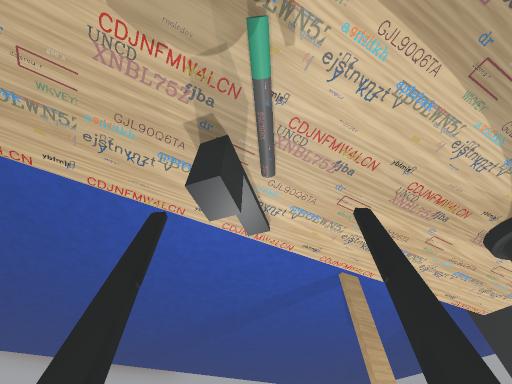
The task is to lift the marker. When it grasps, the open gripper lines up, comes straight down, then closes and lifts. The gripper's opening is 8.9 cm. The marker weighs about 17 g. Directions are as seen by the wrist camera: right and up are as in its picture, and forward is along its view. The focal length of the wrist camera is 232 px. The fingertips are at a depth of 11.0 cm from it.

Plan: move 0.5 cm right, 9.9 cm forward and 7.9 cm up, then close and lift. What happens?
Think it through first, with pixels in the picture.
Open fingertips: [214, 116] and [313, 113]
Their height above the table: 1.3 cm
Way in: clear.
The fingers overlap it by 0.3 cm from their tips.
They meet a corner or a slope.
That's too steep for friction to hold.
Answer: It slips out of the fingers as they lift.

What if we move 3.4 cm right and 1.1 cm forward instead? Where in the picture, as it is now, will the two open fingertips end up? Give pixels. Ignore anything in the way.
[238, 212] and [409, 208]

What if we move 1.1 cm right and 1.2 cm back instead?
[182, 217] and [392, 212]

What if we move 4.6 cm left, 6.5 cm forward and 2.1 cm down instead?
[139, 234] and [256, 232]

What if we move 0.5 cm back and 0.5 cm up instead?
[163, 203] and [358, 199]
